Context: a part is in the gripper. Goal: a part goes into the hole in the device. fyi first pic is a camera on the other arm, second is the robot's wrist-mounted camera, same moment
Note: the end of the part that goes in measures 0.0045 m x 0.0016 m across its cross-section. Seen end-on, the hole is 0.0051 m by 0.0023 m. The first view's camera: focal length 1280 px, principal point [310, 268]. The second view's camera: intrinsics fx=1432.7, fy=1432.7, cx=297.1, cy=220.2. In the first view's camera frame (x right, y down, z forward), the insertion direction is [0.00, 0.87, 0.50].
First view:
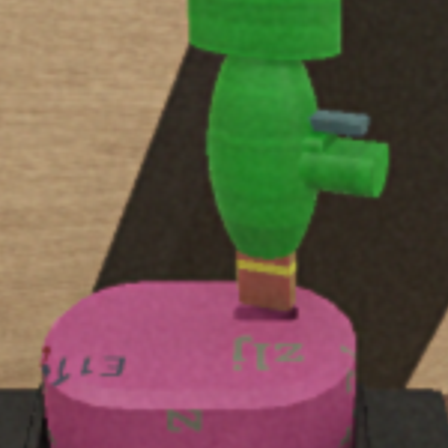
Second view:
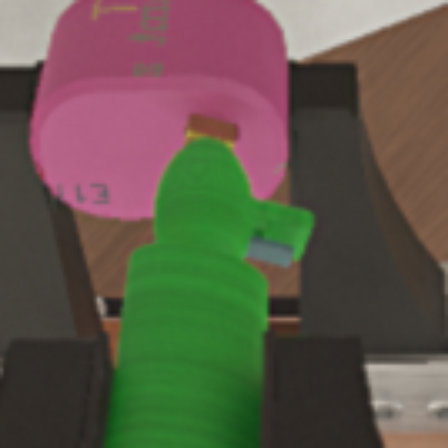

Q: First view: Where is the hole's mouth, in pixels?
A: [266, 313]
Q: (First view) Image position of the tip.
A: [267, 303]
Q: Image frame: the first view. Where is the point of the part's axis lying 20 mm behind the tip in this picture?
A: [263, 64]
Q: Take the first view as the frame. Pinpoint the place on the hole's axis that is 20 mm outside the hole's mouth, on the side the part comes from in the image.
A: [261, 79]
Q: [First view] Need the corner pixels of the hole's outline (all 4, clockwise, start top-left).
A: [235, 305], [298, 305], [298, 320], [233, 320]
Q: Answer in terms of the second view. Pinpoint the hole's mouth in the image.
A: [211, 132]
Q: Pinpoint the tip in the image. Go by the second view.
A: [211, 124]
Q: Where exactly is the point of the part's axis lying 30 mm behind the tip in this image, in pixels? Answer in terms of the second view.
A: [193, 345]
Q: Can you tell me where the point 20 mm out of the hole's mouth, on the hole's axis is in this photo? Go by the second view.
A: [201, 281]
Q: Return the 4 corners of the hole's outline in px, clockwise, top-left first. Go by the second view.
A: [183, 123], [238, 123], [239, 141], [185, 142]
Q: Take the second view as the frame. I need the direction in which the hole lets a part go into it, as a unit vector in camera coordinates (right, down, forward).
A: [0.00, -0.67, 0.74]
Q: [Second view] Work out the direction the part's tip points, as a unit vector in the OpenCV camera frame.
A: [0.00, -0.62, 0.78]
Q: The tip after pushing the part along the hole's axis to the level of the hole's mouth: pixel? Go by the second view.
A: [211, 122]
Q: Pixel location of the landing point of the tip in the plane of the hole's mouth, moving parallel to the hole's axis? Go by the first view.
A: [267, 305]
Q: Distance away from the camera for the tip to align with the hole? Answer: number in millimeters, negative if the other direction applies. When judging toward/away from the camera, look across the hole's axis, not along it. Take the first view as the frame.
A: -1
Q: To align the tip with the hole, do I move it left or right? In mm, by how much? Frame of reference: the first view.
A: 0 mm
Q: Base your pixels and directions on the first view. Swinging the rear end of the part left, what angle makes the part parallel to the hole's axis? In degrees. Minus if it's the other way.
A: 0
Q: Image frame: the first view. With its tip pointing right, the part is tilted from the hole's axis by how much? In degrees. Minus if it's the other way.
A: 0
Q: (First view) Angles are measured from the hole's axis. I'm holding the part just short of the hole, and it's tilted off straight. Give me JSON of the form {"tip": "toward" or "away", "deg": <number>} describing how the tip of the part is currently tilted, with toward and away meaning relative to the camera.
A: {"tip": "toward", "deg": 3}
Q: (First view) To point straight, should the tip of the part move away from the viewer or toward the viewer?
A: away
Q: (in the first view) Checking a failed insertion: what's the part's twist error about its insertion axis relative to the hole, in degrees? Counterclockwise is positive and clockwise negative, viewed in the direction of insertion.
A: -19°
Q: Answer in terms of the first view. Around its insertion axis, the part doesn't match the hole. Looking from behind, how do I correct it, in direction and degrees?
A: Counter-clockwise by 19°
